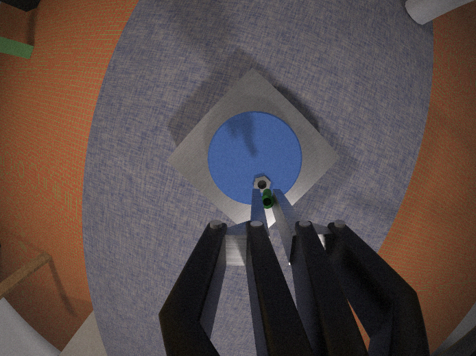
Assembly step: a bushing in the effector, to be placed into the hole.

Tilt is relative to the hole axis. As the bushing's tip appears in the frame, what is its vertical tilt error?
Tip tilted down
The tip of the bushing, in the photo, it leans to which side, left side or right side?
right
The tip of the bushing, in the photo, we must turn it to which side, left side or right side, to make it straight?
left
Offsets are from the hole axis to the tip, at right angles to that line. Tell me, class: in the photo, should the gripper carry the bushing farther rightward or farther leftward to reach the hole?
It should carry it farther leftward.
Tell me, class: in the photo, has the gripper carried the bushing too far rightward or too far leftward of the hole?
It has carried it too far rightward.
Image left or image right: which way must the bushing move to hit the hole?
Image left
